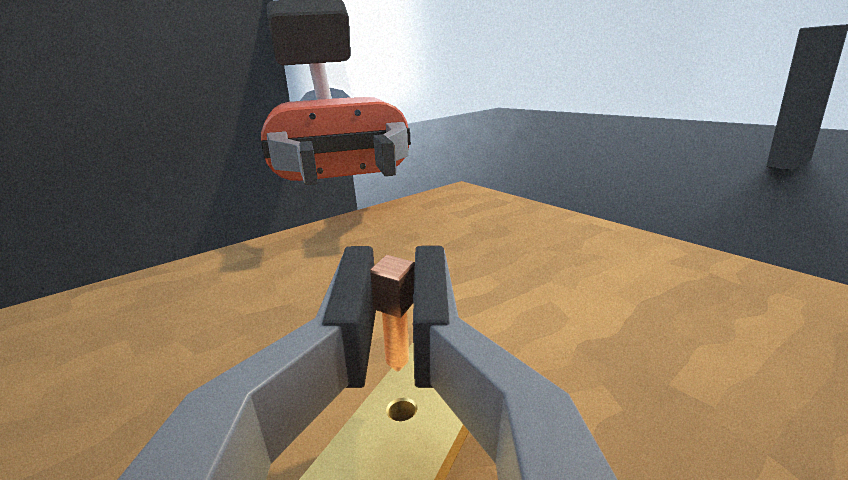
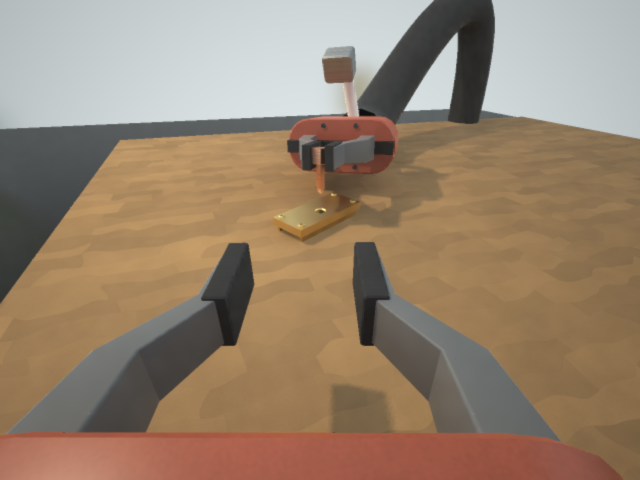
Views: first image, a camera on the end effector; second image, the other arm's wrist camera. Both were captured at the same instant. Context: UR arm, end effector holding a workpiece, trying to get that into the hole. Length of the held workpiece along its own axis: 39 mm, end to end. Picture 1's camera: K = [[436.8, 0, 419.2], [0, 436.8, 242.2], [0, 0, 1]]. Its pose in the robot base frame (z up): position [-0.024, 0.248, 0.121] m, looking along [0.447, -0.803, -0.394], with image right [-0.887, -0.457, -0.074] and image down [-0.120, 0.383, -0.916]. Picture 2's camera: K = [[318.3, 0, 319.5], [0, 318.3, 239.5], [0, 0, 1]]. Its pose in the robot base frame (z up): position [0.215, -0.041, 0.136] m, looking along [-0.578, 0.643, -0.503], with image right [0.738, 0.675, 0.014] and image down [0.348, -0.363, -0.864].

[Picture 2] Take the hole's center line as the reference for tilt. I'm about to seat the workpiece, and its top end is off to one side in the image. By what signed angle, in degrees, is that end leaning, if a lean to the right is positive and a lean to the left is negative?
-2°

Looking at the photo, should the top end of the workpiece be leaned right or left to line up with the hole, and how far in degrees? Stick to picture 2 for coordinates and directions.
Right, 2°

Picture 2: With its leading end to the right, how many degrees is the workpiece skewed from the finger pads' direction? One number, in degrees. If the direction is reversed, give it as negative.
0

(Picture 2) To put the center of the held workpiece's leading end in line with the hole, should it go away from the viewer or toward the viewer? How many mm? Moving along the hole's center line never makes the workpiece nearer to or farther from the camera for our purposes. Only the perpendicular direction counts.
0.5 mm toward

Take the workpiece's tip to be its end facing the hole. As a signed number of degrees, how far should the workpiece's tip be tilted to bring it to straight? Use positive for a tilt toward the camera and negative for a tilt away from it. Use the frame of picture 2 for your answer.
-7°

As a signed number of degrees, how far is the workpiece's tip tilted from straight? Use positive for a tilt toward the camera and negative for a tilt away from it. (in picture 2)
+7°
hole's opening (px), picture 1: (401, 409)
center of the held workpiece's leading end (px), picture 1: (397, 368)
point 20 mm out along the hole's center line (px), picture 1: (395, 360)
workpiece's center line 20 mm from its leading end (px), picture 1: (395, 319)
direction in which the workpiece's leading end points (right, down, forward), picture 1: [0.01, 0.87, 0.50]
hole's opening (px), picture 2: (320, 210)
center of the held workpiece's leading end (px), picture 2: (320, 193)
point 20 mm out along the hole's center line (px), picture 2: (320, 190)
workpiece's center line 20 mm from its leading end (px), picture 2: (320, 170)
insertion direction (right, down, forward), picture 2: [-0.01, 0.86, 0.50]
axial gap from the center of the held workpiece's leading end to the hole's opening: 17.0 mm
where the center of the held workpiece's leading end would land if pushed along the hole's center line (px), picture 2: (320, 210)
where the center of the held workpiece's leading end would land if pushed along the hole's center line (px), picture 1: (402, 410)
